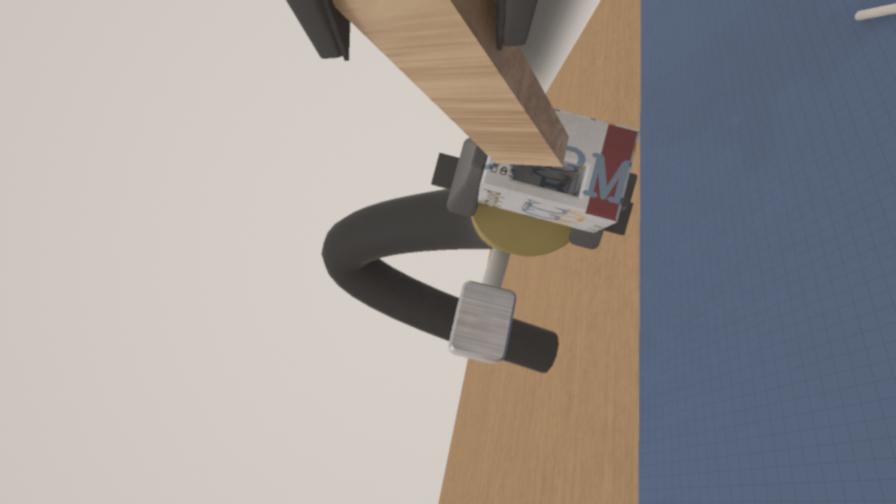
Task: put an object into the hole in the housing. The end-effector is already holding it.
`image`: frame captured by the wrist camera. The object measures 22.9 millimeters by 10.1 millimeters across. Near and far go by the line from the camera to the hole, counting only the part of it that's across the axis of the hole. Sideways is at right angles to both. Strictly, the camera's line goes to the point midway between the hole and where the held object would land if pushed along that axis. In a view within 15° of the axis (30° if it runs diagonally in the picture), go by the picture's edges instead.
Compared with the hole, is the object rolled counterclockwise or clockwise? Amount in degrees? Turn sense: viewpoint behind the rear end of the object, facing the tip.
3.9° counterclockwise
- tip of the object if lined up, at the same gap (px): (557, 161)
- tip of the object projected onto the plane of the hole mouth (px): (526, 162)
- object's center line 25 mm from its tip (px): (505, 117)
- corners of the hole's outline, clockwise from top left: (520, 148), (587, 165), (579, 196), (512, 179)
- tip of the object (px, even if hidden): (531, 150)
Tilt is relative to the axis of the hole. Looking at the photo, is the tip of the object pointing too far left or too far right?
It's pointing too far right.
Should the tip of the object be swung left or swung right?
It should be swung left.
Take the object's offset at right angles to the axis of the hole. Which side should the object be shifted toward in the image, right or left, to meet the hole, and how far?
Right, 9 mm
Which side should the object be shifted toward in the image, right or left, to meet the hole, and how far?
Right, 9 mm
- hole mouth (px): (549, 172)
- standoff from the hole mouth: 14 mm
